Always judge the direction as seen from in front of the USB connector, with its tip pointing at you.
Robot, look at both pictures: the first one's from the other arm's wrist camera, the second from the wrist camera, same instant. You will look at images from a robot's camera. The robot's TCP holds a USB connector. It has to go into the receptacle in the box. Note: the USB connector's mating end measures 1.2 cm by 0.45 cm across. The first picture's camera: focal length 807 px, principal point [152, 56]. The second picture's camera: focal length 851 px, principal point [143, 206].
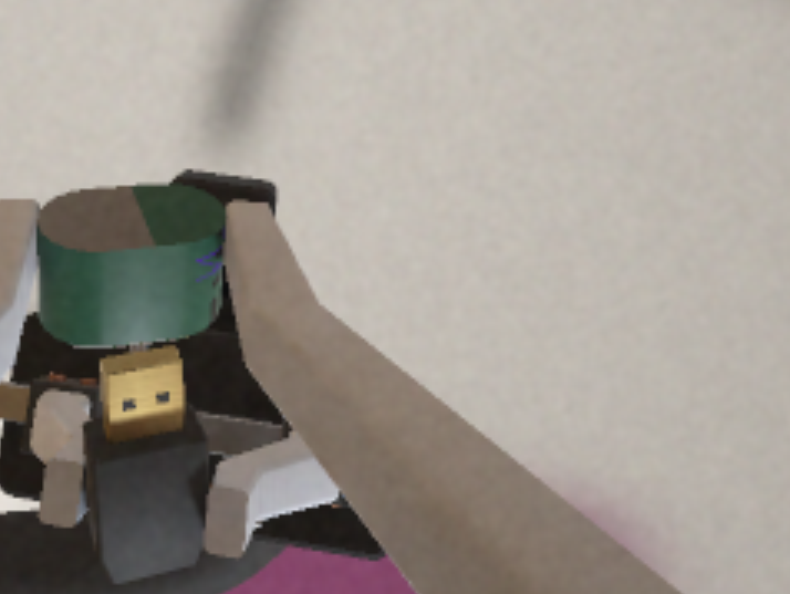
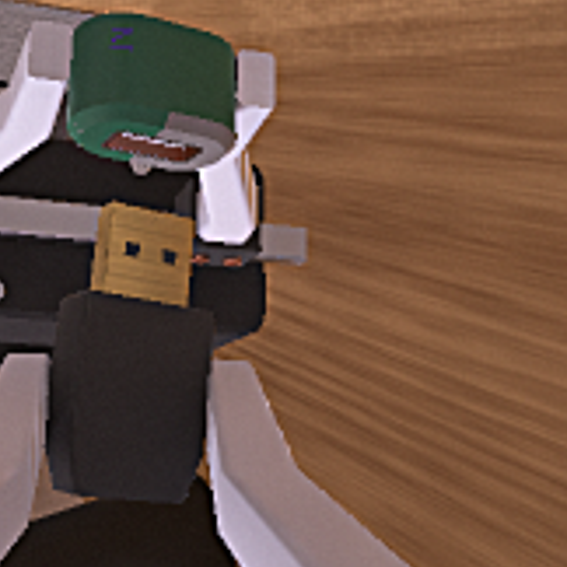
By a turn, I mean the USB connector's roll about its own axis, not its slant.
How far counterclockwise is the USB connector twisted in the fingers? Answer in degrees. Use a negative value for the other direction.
+24.9
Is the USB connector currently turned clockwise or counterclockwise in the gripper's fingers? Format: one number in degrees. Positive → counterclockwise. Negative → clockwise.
+24.9
